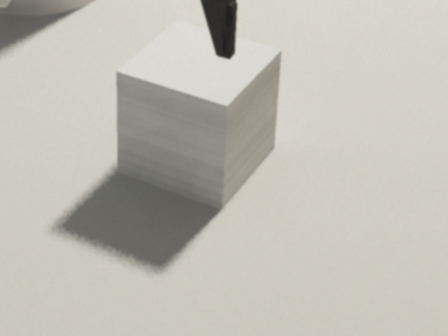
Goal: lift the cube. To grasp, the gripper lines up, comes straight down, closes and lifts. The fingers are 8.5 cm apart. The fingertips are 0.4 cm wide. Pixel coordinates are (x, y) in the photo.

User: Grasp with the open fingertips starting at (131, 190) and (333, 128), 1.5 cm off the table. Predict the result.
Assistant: It slips out as the fingers close.
